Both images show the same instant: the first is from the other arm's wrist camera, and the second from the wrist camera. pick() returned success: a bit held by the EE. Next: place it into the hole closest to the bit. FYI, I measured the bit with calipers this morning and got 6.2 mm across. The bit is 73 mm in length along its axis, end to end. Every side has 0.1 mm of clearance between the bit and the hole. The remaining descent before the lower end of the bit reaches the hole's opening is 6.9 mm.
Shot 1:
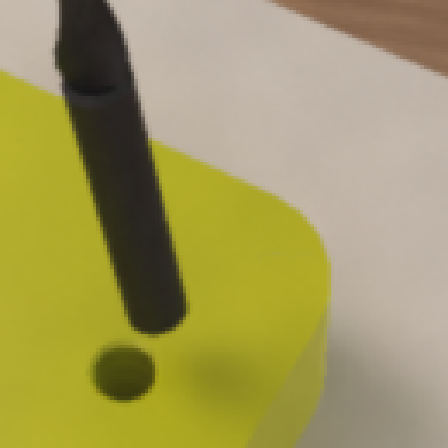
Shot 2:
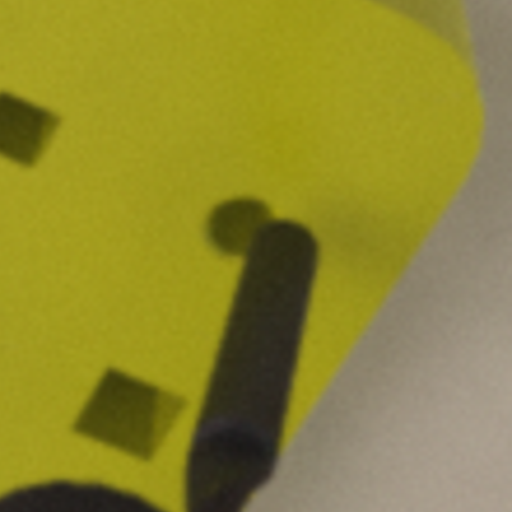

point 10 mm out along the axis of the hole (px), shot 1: (116, 324)
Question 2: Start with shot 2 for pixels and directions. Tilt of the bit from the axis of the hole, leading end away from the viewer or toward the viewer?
away
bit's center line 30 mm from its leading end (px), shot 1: (101, 98)
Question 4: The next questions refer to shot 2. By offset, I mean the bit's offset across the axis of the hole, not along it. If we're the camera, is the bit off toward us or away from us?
toward us
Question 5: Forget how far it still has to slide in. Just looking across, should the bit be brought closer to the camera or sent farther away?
farther away
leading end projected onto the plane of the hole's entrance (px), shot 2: (284, 203)
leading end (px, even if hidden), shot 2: (284, 248)
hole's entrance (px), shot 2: (243, 230)
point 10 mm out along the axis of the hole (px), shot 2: (240, 297)
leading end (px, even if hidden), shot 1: (158, 314)
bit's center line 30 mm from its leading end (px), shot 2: (237, 438)
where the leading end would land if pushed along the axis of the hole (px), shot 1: (161, 346)
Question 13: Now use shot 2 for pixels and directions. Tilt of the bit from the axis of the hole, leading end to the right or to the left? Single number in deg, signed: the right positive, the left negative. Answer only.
6
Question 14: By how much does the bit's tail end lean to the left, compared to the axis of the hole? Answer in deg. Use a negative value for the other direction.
6
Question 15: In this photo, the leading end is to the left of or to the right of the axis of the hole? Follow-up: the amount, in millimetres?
right, 4 mm
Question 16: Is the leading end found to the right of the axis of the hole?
yes
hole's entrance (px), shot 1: (124, 371)
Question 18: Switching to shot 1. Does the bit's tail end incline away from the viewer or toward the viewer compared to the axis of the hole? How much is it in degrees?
away, 10°
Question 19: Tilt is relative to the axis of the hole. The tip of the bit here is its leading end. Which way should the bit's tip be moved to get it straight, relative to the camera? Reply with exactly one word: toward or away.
away
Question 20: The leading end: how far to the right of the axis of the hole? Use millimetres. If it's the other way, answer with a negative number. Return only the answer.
4
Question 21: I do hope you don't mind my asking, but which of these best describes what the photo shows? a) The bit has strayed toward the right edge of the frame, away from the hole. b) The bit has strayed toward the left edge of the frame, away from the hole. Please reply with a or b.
a
